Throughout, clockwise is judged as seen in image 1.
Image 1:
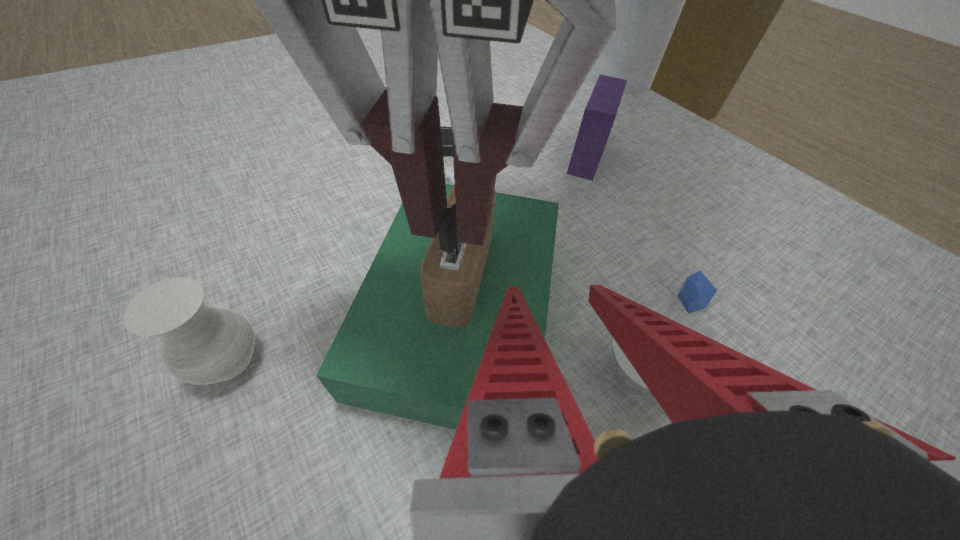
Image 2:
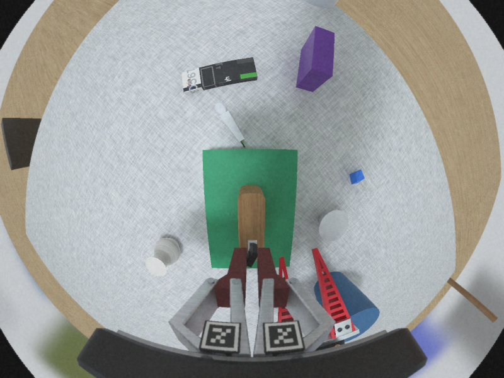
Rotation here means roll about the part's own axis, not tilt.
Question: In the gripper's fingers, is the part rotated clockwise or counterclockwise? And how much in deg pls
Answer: clockwise, 23°
